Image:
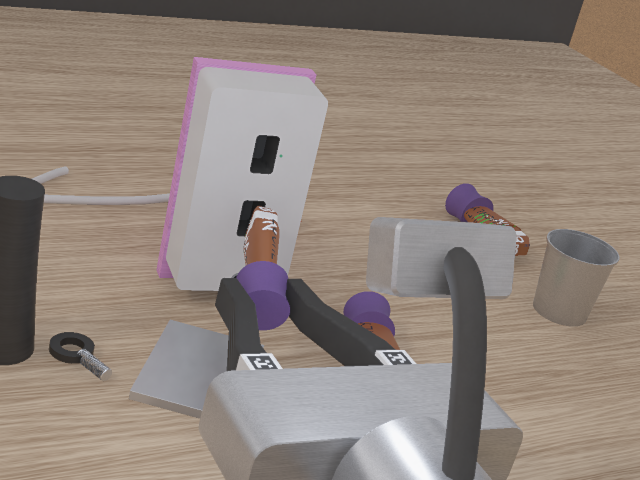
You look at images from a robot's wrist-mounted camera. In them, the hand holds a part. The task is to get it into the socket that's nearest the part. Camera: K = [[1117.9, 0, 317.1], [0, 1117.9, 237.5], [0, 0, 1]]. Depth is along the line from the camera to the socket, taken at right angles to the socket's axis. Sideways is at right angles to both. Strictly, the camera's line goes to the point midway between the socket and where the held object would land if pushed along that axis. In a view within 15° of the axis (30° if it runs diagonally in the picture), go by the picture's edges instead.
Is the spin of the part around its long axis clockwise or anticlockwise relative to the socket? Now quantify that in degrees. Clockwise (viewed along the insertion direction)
3.1° clockwise

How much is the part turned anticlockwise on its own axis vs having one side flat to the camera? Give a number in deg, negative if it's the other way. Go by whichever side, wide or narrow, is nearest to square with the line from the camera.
-16.8

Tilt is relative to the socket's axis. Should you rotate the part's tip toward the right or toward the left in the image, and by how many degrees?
Toward the left, 17.1°

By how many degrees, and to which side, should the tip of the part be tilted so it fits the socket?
17.1° to the left

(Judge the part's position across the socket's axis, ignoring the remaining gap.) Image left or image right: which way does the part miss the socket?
Image right

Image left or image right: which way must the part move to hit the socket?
Image left

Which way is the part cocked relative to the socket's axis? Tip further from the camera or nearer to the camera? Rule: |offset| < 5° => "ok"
ok

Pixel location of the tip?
[260, 218]

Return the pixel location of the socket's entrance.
[251, 218]

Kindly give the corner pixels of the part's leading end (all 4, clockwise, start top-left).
[256, 205], [273, 209], [265, 230], [249, 227]

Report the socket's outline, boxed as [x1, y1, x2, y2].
[235, 199, 266, 237]

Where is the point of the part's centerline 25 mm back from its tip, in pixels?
[261, 244]

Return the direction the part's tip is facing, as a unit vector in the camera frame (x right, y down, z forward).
[-0.05, -0.63, 0.78]

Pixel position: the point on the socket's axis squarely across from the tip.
[253, 223]

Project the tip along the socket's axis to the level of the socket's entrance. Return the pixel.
[258, 213]

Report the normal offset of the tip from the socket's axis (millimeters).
5.4
